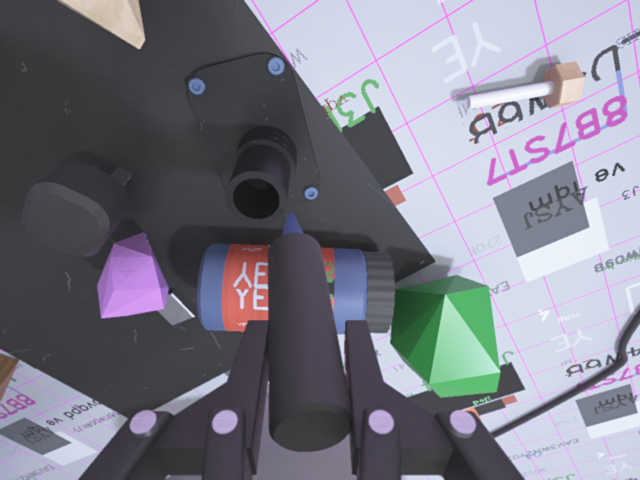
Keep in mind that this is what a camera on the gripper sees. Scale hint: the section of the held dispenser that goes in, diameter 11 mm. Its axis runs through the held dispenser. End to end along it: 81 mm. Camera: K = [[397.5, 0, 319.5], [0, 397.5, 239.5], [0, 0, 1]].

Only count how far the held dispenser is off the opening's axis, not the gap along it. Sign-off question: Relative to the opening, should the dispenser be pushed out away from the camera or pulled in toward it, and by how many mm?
In toward the camera, 3.7 mm
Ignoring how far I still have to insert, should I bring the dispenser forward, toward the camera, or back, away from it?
I should bring it forward.
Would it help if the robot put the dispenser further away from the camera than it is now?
No
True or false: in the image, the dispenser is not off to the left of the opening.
True
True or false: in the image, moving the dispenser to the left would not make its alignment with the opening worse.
True
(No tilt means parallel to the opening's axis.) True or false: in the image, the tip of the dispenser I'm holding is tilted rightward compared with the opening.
False
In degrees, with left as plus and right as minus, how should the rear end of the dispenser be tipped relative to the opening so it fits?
+6°
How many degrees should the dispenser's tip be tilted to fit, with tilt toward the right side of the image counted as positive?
6°
